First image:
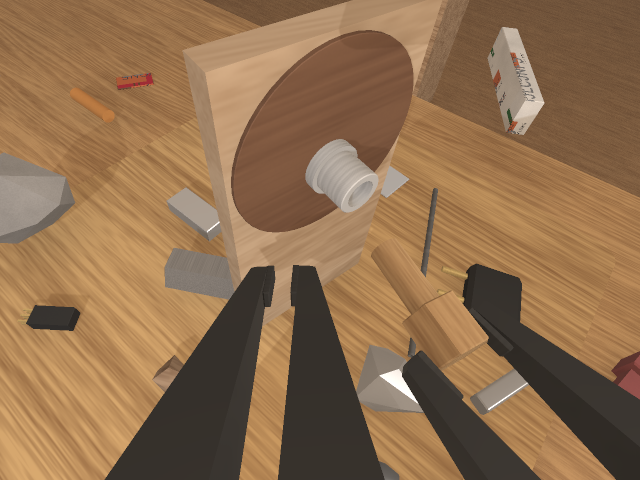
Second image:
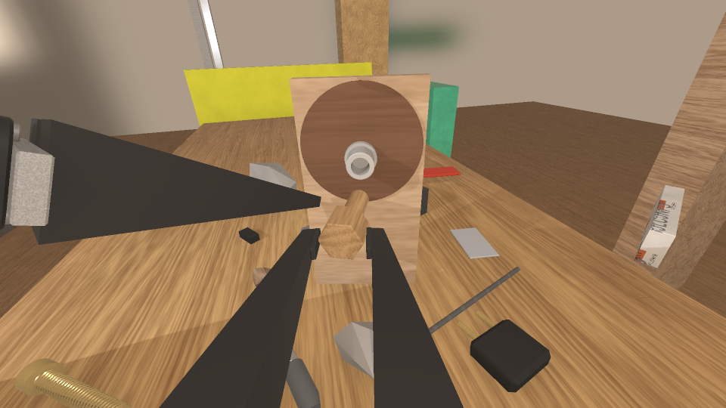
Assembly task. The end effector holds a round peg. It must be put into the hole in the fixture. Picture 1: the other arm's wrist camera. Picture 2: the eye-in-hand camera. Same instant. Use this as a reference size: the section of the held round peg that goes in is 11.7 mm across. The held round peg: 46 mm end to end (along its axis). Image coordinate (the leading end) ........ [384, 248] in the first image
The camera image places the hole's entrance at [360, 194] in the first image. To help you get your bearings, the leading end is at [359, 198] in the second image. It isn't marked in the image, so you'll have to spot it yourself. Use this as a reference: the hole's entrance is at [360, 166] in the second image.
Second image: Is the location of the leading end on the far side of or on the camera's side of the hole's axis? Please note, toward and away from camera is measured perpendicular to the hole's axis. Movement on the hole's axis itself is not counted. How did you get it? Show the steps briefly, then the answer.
The second image: leading end at [359, 198], hole at [360, 166]
The first image: leading end at [384, 248], hole at [360, 194]
Let g be the gap along the axis, d the offset away from the second image's camera, and s the offset to the right in the second image
s ≈ 0.6 mm
In the second image it looks 19.1 mm out along the axis: 0.35 g + 0.94 d = 19.1
In the first image it looks 20.6 mm out along the axis: 0.91 g + 0.31 d + 0.28 s = 20.6
Solving: g = 17.8 mm, d = 13.7 mm
Answer: far side
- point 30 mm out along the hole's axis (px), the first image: [419, 249]
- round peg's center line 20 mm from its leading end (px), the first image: [415, 291]
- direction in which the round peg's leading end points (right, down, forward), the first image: [-0.46, -0.75, 0.48]
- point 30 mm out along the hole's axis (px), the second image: [358, 185]
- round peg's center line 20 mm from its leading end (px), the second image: [351, 215]
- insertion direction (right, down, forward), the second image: [0.02, -0.48, 0.88]
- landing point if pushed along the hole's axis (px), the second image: [359, 186]
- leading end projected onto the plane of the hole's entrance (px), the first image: [353, 218]
